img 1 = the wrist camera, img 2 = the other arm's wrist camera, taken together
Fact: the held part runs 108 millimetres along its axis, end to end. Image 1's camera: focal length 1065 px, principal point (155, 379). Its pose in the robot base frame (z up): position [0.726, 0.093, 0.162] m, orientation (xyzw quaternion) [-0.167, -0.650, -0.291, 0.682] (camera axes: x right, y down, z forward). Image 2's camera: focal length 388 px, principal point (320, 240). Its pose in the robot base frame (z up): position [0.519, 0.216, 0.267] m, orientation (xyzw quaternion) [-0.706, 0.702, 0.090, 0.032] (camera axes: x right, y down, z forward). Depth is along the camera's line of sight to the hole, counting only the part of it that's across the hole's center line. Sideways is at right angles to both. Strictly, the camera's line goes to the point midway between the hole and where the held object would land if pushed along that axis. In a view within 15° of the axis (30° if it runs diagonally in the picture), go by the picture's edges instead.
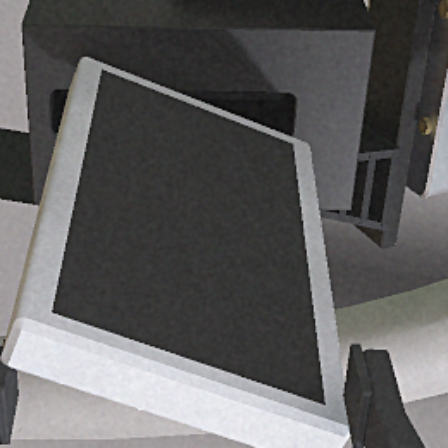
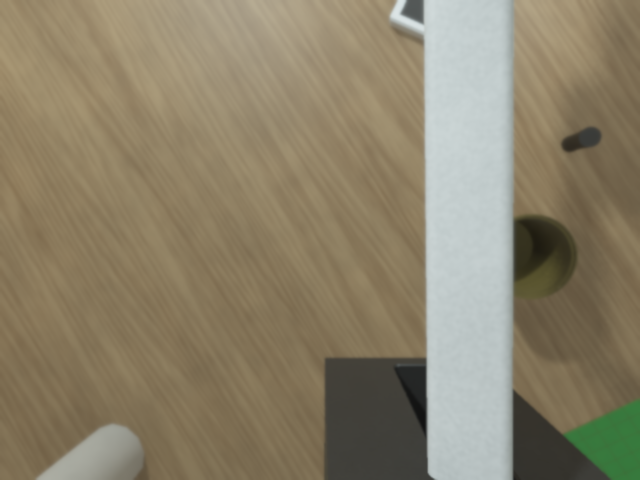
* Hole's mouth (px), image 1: (172, 114)
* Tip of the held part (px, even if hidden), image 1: (191, 117)
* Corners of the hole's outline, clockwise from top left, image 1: (48, 90), (296, 94), (292, 139), (51, 135)
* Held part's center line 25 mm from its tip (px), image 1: (189, 165)
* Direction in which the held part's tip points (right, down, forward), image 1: [0.04, -0.63, 0.78]
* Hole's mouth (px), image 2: (447, 420)
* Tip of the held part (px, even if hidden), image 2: (468, 397)
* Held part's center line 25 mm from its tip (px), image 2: (468, 276)
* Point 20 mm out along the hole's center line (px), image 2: (449, 330)
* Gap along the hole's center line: 7.5 mm
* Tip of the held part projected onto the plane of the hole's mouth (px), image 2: (467, 432)
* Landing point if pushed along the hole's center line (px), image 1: (190, 104)

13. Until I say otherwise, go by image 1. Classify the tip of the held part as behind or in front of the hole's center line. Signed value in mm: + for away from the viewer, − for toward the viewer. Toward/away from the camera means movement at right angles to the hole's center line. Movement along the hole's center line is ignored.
-2.6

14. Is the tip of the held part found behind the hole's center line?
No

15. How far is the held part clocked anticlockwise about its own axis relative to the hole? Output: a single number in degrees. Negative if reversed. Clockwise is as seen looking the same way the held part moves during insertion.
-21.0

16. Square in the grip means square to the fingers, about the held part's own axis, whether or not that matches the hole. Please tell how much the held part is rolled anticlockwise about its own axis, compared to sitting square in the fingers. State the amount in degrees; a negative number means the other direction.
-20.9

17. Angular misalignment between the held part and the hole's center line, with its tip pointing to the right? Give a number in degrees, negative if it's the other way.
1.3

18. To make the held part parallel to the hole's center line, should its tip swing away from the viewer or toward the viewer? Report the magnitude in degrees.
1.3° away

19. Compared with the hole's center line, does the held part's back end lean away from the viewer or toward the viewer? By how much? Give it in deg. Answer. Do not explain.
1.3° away

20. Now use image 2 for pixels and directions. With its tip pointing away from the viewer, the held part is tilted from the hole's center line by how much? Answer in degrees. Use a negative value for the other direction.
-0.8

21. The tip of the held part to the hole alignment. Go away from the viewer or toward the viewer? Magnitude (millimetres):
3.5 mm away

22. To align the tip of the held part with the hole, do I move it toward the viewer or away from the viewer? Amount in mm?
3.5 mm away
